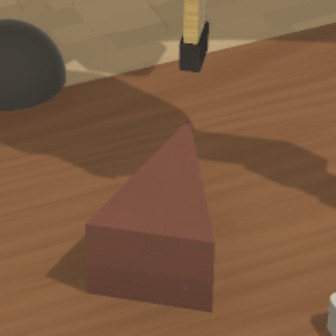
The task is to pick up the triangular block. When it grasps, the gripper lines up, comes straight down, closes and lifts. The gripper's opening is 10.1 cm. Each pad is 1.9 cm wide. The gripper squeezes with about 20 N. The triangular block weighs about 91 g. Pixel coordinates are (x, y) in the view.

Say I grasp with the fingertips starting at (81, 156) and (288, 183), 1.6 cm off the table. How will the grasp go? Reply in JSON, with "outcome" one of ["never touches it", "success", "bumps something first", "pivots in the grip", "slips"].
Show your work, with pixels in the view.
Way in: clear.
The fingers overlap it by 2.4 cm from their tips.
Width at the pads: 1.1 cm
Once gripped, the pads press on it about 20° from head-on.
Weight: about 91 g
Center of mass: (163, 227), 4.9 cm horizontally from the middle of where it's gripped
The pads can hold that.
Answer: {"outcome": "success"}
